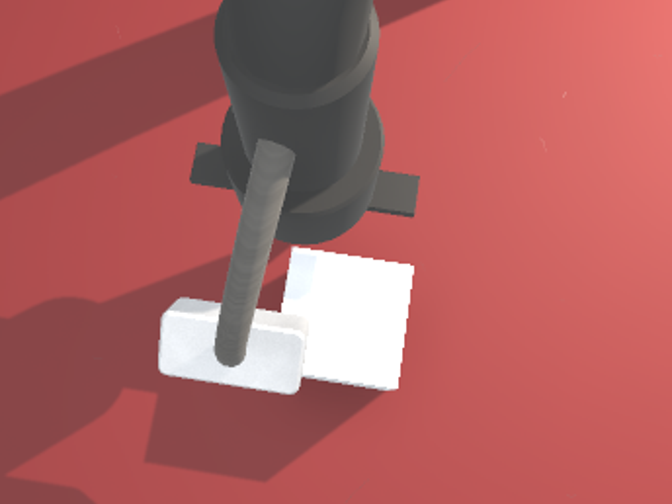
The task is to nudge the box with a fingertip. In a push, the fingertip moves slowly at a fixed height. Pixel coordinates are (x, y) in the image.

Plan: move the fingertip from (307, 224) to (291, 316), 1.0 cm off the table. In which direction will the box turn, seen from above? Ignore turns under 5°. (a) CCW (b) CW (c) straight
a
